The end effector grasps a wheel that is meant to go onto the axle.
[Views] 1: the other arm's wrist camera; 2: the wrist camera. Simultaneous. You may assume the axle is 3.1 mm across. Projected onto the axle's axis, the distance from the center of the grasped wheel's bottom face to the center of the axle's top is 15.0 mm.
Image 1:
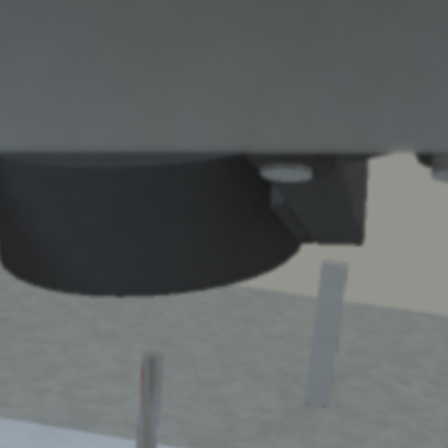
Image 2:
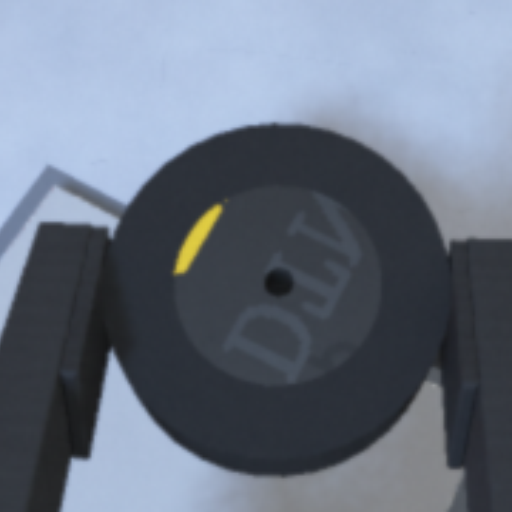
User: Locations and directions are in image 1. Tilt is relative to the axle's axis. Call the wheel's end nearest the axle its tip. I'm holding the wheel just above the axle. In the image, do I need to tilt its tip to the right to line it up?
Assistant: No

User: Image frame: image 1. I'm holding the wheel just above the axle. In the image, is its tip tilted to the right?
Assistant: Yes

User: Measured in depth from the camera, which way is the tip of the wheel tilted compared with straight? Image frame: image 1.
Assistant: Away from the camera

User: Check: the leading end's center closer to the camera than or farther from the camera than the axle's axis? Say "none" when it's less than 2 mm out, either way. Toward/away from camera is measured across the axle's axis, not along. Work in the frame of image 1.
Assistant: none

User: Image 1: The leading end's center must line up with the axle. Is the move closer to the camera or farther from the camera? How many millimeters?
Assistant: 1.5 mm closer
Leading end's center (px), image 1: (152, 249)
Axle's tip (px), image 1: (153, 354)
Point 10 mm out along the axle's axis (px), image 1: (158, 287)
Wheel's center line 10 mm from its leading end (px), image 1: (147, 179)
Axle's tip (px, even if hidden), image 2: (278, 361)
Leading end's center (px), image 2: (279, 316)
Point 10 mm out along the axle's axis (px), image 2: (286, 337)
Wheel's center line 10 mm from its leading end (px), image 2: (279, 296)
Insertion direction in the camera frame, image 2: [-0.20, 0.48, 0.85]
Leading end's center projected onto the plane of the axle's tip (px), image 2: (267, 353)
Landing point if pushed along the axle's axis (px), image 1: (144, 350)
